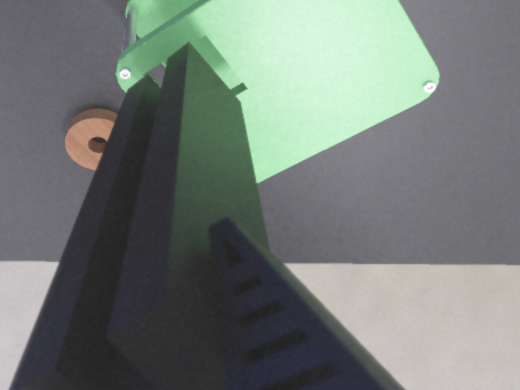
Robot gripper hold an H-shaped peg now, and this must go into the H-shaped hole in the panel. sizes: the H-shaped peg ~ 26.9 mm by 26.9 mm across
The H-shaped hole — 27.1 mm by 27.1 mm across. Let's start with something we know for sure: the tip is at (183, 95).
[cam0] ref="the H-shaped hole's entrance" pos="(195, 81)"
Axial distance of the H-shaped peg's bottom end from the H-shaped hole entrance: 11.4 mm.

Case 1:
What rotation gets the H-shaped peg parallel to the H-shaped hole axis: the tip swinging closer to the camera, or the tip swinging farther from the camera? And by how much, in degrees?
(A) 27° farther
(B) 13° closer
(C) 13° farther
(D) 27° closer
B
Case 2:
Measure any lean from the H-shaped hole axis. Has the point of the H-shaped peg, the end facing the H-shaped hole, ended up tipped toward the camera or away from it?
Away from it
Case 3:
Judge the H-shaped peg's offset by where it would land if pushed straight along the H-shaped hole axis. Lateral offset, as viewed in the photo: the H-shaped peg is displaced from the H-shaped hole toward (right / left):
Left
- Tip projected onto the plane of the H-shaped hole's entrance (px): (182, 77)
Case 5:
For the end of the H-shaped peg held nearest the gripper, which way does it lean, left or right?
left
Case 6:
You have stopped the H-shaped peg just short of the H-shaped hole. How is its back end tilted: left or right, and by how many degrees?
Left, 3°
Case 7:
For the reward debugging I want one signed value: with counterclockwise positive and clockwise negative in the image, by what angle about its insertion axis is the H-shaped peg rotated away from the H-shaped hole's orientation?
4°
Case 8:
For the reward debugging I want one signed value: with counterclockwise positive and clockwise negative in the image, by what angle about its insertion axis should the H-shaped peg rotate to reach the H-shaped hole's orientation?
-4°
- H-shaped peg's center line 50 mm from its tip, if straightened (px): (192, 214)
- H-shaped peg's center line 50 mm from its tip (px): (175, 177)
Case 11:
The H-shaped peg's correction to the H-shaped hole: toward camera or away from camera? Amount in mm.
Away from camera, 2.5 mm.
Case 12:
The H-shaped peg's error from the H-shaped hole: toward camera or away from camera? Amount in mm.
Toward camera, 2.5 mm.
